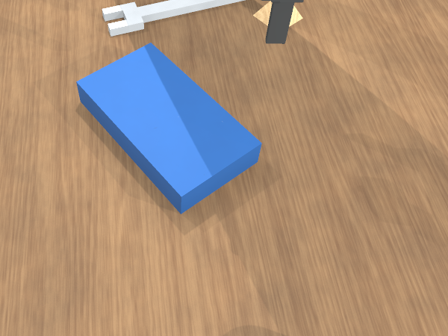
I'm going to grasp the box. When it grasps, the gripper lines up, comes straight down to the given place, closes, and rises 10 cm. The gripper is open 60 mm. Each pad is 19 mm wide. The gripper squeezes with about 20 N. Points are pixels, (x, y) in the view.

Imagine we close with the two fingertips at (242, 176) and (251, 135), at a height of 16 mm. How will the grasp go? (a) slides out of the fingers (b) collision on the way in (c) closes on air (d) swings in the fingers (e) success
a
